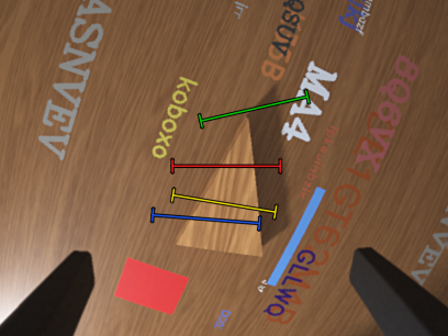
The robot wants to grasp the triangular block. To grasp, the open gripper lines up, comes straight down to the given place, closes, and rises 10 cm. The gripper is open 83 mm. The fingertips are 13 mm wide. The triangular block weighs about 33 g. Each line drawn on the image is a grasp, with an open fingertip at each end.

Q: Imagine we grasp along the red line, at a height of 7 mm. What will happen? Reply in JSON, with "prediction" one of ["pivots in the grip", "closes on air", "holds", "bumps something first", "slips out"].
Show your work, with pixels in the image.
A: Open fingertips: [172, 165] and [280, 166]
Way in: clear.
The fingers overlap it by 8 mm from their tips.
Width at the pads: 28 mm
Once gripped, the pads press on it about 20° from head-on.
Weight: about 33 g
Center of mass: [228, 207], 33 mm horizontally from the middle of where it's gripped
The pads can hold that.
Answer: {"prediction": "holds"}
